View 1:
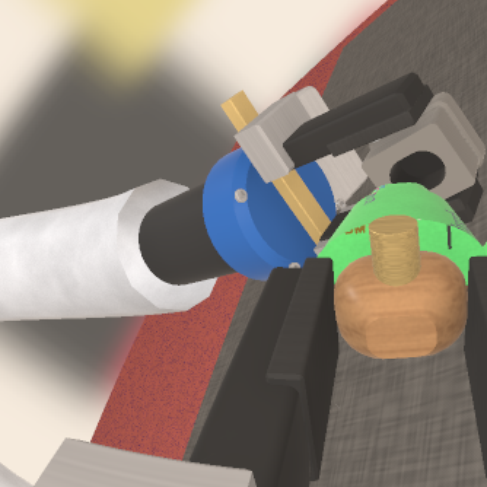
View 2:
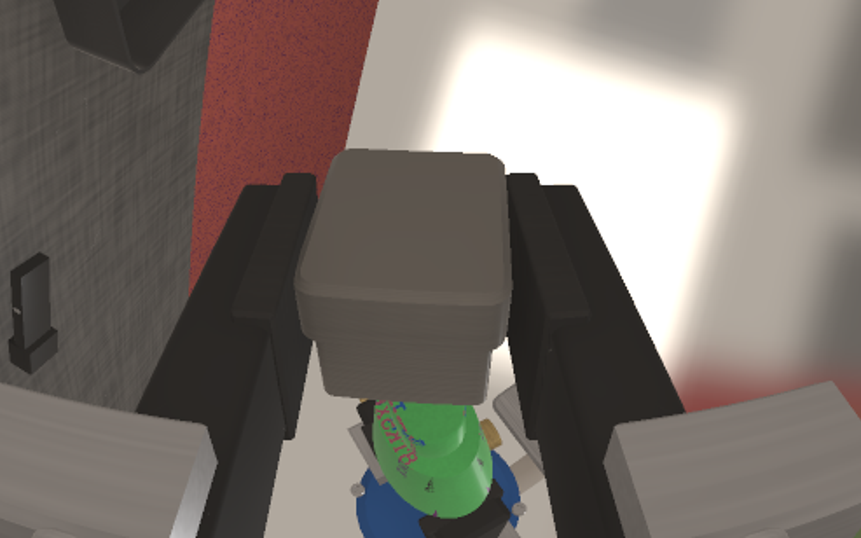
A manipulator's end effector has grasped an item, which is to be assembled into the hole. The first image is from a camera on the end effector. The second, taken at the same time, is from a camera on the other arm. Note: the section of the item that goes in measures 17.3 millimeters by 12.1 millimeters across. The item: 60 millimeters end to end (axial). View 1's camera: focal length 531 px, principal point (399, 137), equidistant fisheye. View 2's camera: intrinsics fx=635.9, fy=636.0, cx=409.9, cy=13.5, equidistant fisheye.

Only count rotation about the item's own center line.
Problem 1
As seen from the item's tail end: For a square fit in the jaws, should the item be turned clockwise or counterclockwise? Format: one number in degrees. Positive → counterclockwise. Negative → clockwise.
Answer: -4
